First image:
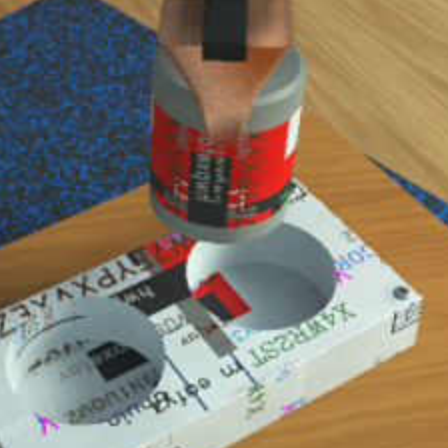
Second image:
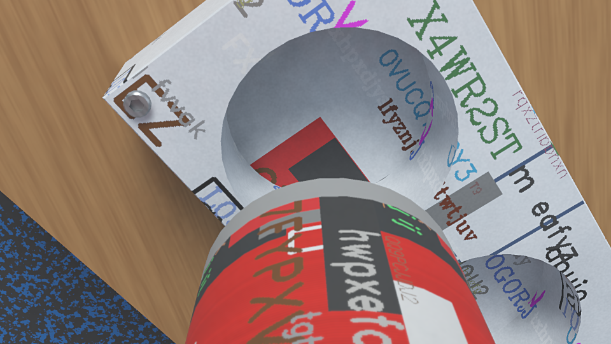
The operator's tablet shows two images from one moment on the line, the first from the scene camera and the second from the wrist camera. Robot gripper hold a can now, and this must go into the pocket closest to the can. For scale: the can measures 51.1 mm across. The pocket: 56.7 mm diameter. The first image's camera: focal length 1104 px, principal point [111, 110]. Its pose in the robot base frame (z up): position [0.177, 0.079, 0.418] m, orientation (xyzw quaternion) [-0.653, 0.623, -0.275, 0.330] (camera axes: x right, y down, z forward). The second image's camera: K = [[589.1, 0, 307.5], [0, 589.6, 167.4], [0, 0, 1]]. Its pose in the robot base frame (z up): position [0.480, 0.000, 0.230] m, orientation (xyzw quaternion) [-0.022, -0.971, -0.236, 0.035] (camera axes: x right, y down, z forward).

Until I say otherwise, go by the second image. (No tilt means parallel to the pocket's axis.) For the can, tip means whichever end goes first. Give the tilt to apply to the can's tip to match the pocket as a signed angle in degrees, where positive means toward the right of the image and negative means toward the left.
-2.6°
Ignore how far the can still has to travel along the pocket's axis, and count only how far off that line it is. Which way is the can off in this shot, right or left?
It's off to the left.
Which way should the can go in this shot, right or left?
It should go right.
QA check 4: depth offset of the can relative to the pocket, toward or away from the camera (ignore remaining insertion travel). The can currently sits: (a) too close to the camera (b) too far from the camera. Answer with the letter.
b
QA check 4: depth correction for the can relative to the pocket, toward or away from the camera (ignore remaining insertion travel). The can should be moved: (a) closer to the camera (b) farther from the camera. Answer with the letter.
a
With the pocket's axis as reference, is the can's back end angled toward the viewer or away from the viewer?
Toward
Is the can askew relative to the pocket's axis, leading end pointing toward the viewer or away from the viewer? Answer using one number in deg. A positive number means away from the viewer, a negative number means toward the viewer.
+3.6
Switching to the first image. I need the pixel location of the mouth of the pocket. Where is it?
[261, 271]
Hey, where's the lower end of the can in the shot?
[218, 199]
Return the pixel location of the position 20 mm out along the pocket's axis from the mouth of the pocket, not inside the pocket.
[263, 234]
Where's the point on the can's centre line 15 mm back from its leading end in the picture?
[220, 168]
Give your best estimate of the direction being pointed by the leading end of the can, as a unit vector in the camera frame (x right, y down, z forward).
[-0.01, 0.81, 0.59]
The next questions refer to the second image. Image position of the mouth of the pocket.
[341, 146]
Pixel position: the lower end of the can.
[329, 287]
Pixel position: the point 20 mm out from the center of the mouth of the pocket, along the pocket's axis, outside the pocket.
[353, 187]
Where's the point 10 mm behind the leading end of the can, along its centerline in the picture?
[332, 319]
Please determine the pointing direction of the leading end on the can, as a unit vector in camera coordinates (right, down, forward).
[-0.02, -0.41, 0.91]
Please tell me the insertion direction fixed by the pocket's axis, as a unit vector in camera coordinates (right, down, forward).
[-0.08, -0.46, 0.89]
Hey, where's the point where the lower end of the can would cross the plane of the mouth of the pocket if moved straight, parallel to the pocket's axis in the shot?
[316, 207]
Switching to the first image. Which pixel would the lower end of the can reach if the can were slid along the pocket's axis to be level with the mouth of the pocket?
[217, 258]
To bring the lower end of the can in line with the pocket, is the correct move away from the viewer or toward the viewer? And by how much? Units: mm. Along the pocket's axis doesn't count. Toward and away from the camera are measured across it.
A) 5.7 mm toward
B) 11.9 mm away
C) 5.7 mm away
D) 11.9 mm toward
A
